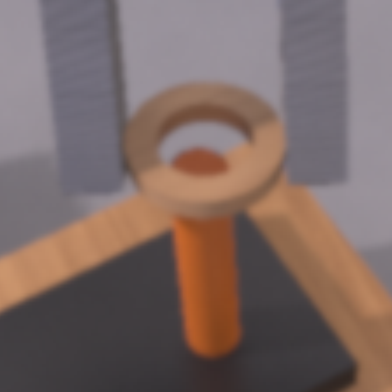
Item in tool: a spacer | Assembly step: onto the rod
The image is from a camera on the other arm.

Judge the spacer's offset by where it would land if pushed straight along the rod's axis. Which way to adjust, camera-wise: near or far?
Near.
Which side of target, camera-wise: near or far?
Far.
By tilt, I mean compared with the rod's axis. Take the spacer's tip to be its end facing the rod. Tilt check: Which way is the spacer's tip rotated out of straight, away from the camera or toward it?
The tip is rotated 3.2° toward the camera.
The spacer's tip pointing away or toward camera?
toward
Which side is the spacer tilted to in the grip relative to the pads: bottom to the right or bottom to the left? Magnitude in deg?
Unclear from this view: somewhere between 12.0° left and 18.0° right. I'd look again from closer, or from another side.
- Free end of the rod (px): (198, 168)
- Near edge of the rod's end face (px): (199, 189)
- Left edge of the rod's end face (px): (171, 170)
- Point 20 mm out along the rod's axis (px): (190, 81)
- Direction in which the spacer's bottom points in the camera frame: [-0.02, 0.57, 0.82]
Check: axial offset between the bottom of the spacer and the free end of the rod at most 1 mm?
Yes
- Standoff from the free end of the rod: 0.9 mm
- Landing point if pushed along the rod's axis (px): (206, 161)
